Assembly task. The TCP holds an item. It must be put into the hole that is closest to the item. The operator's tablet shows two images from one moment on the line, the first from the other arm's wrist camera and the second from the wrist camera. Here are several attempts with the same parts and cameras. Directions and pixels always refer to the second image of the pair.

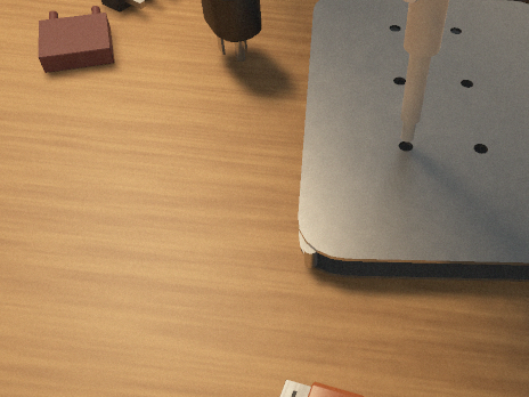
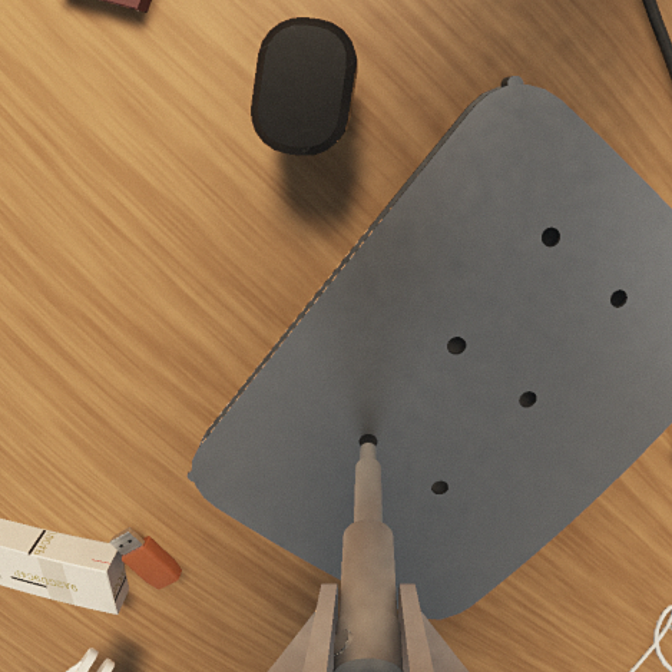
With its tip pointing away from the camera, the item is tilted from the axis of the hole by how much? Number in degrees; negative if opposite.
0
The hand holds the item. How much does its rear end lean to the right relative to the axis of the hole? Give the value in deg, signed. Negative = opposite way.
0
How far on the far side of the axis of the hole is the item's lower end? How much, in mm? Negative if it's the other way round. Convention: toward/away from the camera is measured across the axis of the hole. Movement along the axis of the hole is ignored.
0.0
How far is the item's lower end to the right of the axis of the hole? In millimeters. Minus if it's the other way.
0.0
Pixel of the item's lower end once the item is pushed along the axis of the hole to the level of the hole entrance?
[368, 441]
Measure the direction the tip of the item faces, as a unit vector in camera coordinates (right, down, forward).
[0.00, -0.27, 0.96]
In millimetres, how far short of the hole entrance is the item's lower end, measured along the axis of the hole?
4.9 mm

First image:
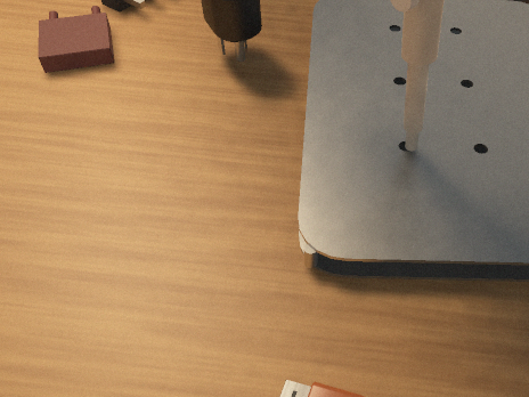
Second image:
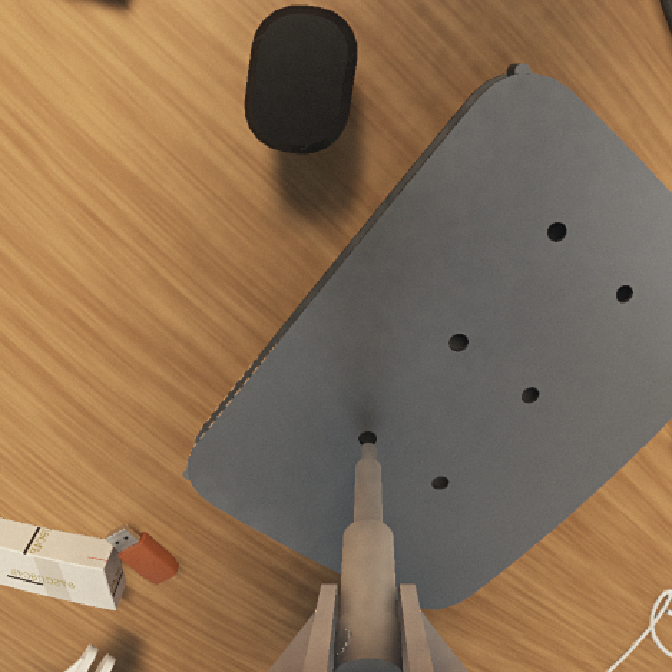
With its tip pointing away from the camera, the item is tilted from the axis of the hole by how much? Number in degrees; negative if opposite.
4
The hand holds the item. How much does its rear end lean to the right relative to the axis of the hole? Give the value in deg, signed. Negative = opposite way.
-1
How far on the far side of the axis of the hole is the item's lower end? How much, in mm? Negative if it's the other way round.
3.1
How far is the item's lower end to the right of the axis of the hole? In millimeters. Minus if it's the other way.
0.1
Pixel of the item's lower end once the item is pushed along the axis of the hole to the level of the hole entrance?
[368, 446]
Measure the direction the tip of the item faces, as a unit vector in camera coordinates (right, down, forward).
[0.00, -0.27, 0.96]
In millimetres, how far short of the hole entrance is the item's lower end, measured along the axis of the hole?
1.9 mm

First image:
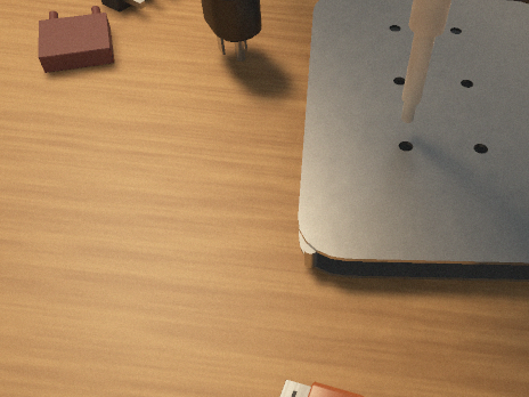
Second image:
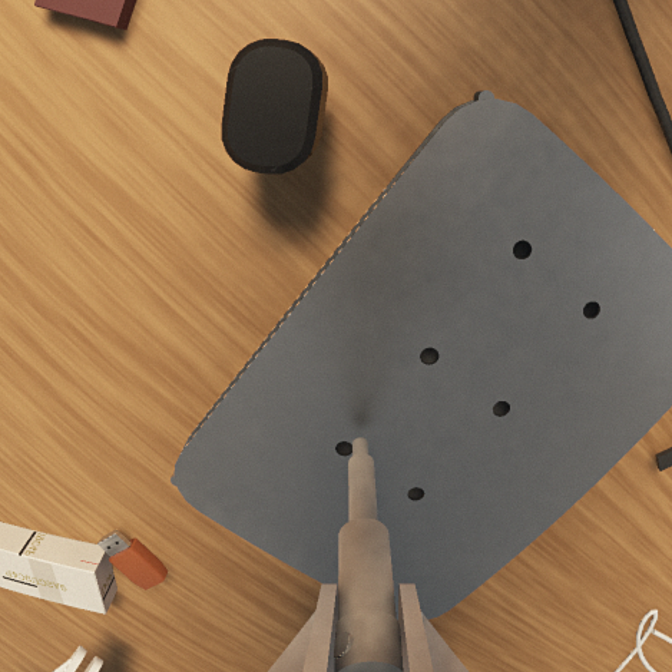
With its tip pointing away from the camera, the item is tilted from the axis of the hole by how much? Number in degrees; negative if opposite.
-2
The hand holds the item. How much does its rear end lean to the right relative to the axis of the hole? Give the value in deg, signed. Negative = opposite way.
2
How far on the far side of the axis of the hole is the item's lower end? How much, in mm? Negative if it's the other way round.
-7.3
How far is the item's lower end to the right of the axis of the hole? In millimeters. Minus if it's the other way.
5.5
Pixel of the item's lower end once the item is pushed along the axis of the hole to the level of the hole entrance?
[360, 432]
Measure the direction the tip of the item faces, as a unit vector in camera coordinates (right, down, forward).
[-0.03, -0.30, 0.95]
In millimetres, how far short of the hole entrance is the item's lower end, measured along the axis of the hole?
7.8 mm
